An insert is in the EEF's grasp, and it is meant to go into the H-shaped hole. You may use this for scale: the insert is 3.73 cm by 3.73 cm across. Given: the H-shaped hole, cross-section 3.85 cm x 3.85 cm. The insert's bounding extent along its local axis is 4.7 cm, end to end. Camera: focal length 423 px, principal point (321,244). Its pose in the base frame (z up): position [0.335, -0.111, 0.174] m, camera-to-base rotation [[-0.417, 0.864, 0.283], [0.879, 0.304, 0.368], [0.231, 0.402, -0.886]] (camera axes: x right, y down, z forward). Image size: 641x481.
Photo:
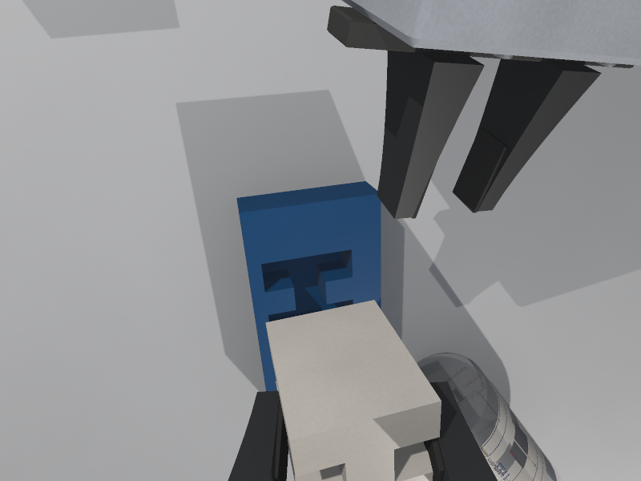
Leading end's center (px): (325,355)
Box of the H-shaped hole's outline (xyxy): [262, 251, 353, 338]
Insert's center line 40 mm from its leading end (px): (361,450)
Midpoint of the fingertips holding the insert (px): (352,398)
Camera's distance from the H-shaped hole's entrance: 18.5 cm
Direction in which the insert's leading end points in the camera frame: [-0.23, -0.40, 0.89]
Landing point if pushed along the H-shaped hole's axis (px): (303,297)
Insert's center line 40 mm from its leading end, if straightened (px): (361,450)
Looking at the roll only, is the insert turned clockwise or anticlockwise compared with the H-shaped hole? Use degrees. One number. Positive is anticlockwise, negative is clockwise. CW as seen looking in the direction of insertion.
1
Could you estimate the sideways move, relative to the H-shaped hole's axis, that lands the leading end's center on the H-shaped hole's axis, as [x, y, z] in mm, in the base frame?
[-1.5, 2.7, 0.0]
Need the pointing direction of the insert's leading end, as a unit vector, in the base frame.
[0.00, 0.00, -1.00]
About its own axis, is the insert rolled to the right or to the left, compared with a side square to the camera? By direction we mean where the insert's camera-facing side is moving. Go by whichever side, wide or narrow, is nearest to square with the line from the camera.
Right
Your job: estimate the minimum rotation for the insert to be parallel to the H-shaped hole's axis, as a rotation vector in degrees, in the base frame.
[0, 0, 0]
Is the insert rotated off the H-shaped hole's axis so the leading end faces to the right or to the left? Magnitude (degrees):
0°
